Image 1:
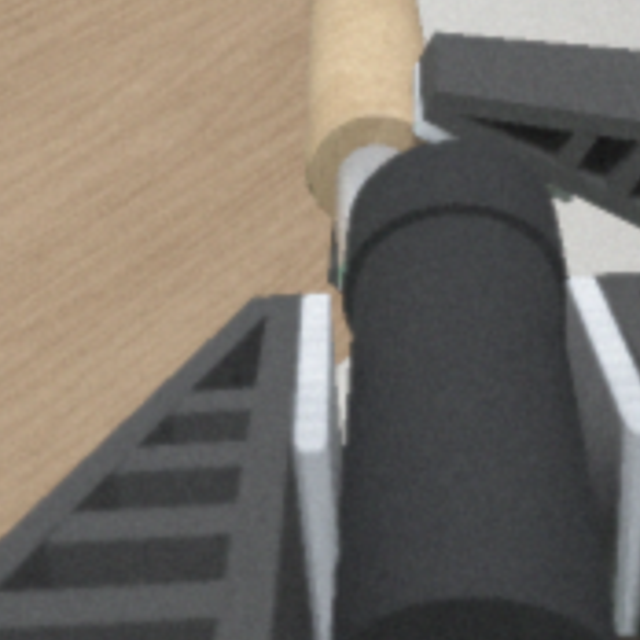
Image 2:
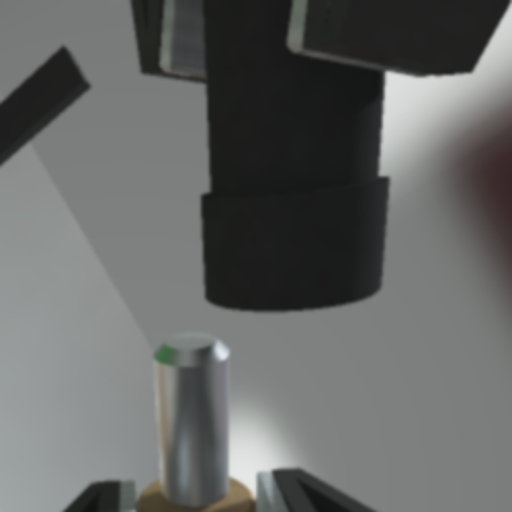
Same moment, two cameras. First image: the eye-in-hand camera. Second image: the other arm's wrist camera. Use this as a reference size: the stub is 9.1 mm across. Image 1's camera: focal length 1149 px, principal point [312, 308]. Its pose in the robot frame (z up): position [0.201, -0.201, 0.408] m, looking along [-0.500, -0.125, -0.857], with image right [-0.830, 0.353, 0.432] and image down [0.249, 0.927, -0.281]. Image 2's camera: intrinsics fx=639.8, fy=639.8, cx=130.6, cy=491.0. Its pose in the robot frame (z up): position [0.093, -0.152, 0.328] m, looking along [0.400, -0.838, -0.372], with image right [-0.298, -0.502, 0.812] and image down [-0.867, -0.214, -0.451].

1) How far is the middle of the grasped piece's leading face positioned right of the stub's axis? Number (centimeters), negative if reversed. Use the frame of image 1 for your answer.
0.70
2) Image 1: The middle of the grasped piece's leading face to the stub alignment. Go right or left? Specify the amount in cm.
0.70 cm left
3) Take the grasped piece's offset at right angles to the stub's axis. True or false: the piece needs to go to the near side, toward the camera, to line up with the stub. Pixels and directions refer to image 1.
False
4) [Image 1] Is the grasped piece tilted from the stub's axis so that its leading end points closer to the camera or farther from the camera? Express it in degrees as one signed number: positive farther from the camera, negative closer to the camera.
1.0
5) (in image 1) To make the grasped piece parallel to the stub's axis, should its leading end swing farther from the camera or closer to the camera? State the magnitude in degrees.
1.0° closer
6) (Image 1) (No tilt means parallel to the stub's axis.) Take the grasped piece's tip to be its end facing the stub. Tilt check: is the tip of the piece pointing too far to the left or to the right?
right
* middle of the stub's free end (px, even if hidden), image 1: [383, 285]
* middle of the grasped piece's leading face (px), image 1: [451, 230]
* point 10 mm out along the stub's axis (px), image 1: [388, 348]
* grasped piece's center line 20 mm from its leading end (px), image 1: [458, 370]
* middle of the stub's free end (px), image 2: [190, 340]
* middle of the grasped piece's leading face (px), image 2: [290, 292]
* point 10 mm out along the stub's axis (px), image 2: [187, 252]
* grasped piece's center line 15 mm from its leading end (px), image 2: [292, 140]
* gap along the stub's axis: 0.50 cm
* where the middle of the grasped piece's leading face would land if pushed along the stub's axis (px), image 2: [288, 335]
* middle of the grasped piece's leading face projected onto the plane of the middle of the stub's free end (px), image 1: [446, 202]
